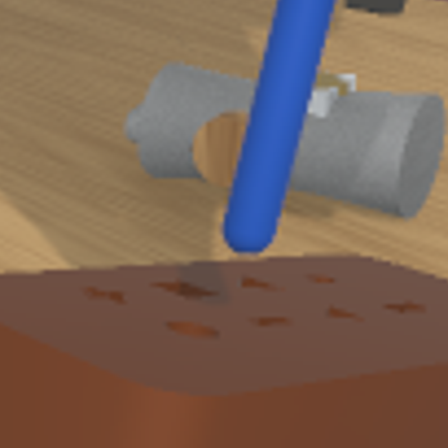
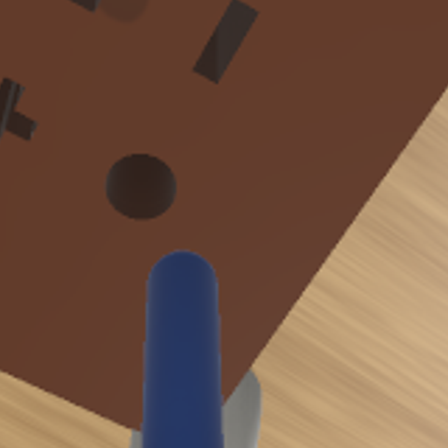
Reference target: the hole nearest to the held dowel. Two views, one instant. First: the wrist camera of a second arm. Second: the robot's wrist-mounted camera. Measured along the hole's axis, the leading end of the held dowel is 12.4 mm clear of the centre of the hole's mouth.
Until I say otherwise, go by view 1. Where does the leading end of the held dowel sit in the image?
(242, 253)
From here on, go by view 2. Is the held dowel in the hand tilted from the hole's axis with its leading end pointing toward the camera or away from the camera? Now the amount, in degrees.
Toward, 1 degree
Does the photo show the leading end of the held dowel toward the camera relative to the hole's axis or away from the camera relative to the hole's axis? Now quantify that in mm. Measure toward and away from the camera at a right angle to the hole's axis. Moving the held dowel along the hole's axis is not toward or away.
Away, 2.3 mm
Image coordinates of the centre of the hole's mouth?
(140, 187)
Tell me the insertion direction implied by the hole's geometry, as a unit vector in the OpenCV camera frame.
[0.02, -0.67, 0.74]
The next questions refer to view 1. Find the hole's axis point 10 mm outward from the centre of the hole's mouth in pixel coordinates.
(208, 260)
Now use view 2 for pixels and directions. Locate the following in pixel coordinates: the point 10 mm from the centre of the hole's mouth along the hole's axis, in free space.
(137, 233)
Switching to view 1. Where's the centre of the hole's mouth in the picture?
(192, 329)
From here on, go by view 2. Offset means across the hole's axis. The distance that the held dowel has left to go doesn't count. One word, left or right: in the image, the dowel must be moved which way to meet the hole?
left
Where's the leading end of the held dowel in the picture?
(182, 268)
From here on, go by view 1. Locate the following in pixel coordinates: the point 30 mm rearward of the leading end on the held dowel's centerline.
(299, 28)
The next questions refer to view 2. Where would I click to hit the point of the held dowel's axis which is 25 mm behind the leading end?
(182, 417)
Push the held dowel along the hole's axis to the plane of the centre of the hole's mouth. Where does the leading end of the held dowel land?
(184, 209)
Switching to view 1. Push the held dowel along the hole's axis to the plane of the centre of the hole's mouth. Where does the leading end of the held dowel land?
(222, 340)
